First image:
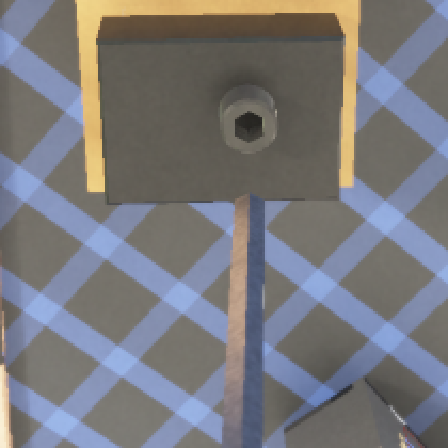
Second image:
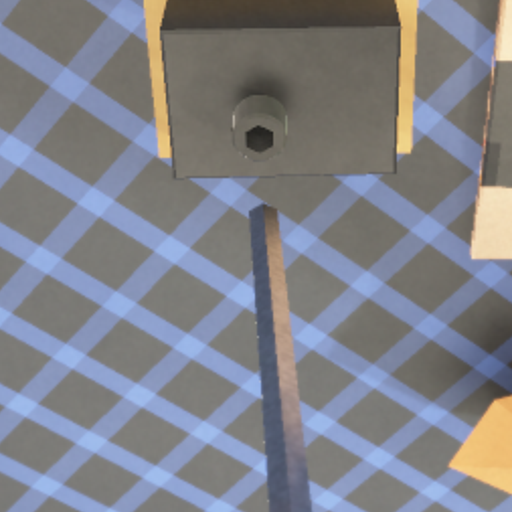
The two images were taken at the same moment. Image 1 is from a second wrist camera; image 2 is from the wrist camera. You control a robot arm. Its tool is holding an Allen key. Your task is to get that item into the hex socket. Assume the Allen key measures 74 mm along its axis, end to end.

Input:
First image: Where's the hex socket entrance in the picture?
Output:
[249, 127]
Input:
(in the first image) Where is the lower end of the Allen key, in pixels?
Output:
[249, 206]
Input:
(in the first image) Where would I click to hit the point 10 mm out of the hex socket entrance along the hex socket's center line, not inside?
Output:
[254, 162]
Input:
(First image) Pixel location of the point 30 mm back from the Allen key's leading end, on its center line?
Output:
[243, 407]
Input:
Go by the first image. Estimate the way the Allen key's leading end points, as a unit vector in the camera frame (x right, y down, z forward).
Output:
[0.01, -0.46, 0.89]
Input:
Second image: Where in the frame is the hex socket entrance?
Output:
[259, 139]
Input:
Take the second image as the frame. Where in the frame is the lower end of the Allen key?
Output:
[263, 216]
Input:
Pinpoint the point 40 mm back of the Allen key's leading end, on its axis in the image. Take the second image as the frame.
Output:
[289, 500]
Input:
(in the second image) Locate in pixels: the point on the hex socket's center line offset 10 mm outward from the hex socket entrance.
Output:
[257, 185]
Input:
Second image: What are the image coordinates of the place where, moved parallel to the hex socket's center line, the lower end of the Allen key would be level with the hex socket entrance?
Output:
[266, 130]
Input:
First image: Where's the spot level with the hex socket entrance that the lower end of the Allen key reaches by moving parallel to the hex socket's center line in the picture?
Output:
[241, 137]
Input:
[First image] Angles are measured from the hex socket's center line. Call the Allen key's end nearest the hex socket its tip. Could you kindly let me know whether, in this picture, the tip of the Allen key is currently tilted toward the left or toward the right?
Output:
The tip is tilted toward the right.
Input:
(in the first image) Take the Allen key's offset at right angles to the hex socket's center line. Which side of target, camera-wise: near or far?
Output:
Far.
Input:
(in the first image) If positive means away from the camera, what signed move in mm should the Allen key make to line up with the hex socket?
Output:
-1.1 mm
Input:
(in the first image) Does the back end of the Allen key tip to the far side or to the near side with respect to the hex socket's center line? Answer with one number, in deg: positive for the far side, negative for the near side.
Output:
4
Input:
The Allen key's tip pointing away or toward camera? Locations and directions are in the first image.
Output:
toward
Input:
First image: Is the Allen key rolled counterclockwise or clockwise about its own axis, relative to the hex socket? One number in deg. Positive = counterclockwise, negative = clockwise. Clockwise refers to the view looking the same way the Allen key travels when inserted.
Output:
1
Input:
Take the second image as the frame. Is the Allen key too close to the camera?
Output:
Yes.
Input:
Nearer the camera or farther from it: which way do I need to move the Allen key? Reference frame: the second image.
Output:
Farther from it.
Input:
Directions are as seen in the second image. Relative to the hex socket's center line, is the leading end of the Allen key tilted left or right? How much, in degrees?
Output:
left, 4 deg
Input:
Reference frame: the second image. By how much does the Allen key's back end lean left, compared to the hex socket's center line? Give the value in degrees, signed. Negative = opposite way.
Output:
-4
